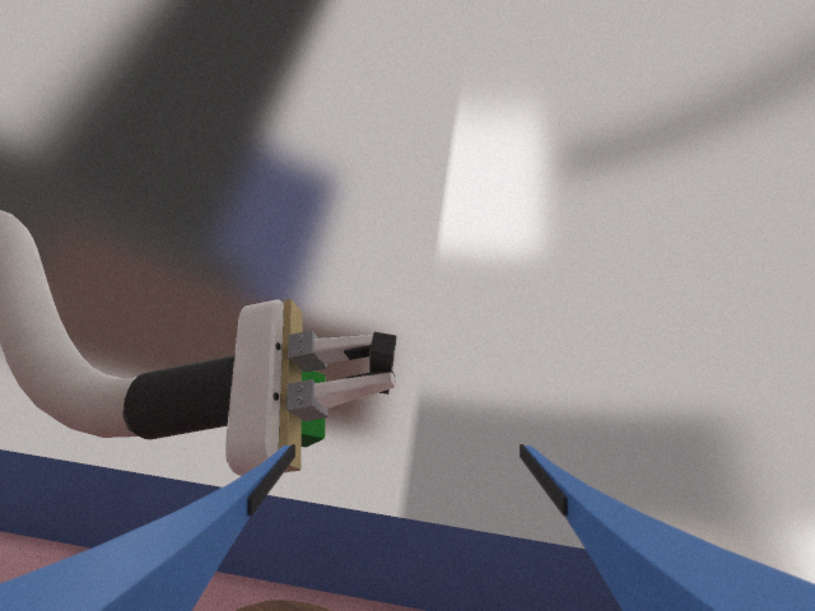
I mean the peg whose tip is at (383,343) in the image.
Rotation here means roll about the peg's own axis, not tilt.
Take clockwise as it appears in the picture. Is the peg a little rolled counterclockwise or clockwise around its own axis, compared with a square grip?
clockwise
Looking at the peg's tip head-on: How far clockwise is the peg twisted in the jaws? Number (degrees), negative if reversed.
16
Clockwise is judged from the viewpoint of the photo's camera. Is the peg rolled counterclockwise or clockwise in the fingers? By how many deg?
clockwise, 16 degrees
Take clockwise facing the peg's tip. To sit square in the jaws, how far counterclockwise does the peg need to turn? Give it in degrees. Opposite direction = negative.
16
